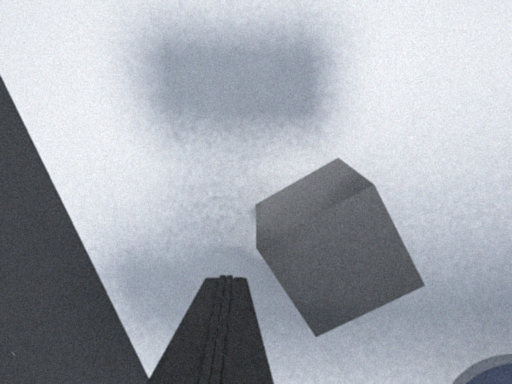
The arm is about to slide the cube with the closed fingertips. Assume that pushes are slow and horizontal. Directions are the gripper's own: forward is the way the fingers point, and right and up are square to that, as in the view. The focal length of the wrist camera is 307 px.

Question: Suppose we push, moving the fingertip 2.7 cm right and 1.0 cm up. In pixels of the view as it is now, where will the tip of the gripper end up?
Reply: (306, 261)

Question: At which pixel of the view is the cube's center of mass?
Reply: (328, 239)

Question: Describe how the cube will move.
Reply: It slides along with almost no turn.
